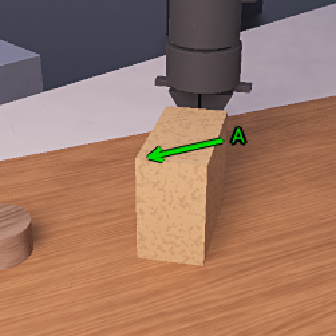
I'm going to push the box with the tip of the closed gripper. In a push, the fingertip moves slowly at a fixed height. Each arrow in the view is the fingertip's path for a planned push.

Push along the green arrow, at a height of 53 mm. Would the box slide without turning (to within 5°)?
No.
